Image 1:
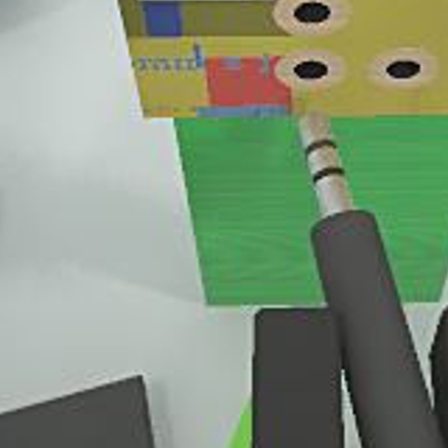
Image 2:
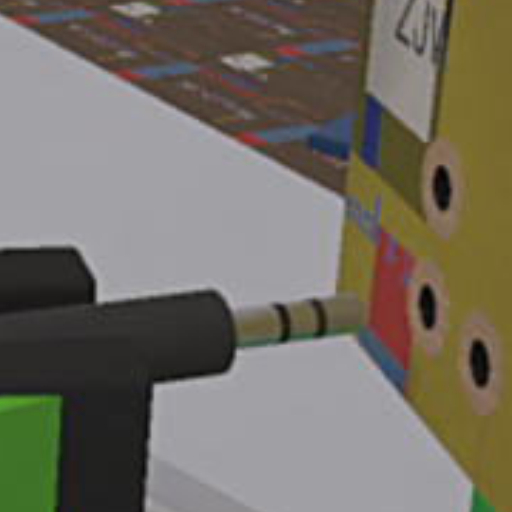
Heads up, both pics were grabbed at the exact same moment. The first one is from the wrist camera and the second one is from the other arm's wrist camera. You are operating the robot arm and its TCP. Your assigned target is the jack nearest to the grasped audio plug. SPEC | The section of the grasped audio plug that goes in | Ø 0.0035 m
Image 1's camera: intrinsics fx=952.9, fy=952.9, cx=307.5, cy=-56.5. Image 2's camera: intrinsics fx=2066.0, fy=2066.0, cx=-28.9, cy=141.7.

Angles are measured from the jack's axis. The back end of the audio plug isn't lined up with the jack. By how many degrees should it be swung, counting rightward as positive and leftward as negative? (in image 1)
-12°
